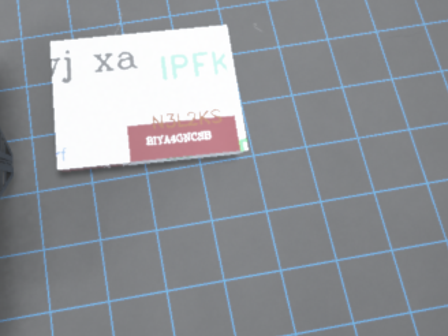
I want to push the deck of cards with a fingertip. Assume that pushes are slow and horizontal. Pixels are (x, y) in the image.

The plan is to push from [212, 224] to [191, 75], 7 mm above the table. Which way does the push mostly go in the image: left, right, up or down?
up

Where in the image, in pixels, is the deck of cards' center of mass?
[145, 98]

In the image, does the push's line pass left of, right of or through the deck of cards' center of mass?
Right of it

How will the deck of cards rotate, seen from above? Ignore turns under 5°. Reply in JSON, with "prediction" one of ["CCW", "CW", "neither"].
{"prediction": "CCW"}
